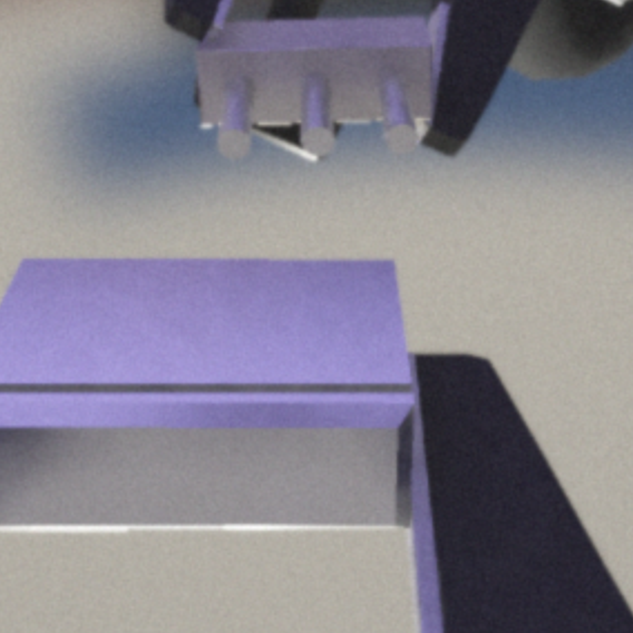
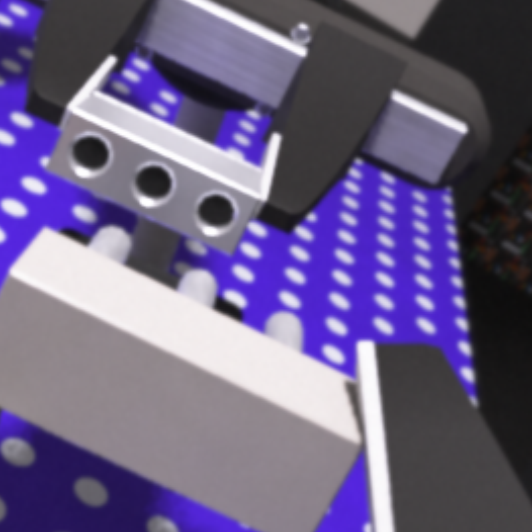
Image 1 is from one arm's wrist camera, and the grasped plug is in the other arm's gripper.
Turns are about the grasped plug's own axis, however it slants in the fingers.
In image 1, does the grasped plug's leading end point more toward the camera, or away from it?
Toward
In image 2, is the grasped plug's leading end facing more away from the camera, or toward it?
Away
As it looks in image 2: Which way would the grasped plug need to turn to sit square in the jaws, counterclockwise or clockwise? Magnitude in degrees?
28° counterclockwise
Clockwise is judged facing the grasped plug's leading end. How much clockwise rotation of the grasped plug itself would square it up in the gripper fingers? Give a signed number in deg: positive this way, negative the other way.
28
